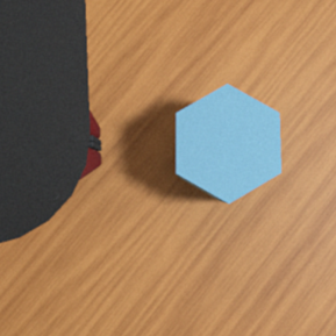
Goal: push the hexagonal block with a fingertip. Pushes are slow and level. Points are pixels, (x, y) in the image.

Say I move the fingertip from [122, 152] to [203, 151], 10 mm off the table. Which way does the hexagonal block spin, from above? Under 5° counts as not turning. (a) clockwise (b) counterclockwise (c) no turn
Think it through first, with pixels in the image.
In the image, it goes mostly right.
The center of mass is at [223, 148].
The push's line passes through the center of mass.
Pushing right, through the center of mass, slides it with almost no turn.
Answer: c
